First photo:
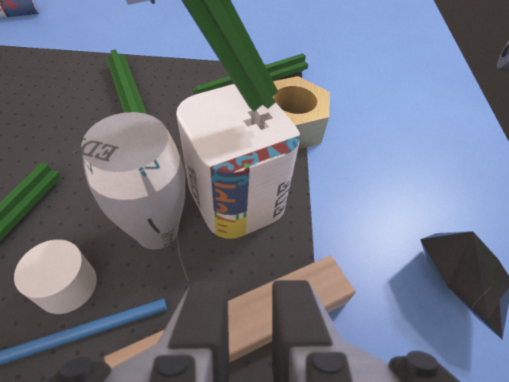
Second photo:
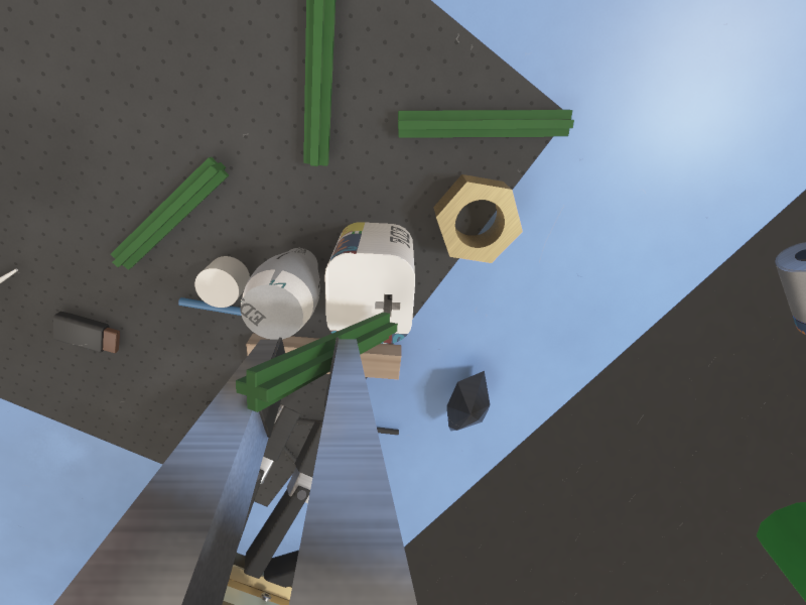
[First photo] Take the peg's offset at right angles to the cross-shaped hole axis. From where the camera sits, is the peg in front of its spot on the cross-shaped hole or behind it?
in front

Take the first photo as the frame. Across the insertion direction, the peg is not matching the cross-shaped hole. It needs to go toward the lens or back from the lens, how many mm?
Back from the lens, 3.2 mm.

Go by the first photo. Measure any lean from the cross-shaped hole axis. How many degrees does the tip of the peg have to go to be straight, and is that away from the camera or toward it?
2°, toward the camera

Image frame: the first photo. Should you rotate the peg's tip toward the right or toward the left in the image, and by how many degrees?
Toward the left, 29°

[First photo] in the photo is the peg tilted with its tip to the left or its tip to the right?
right

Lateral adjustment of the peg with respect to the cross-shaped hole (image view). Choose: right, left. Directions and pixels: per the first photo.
Left

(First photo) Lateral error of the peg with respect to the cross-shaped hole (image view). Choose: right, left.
Right
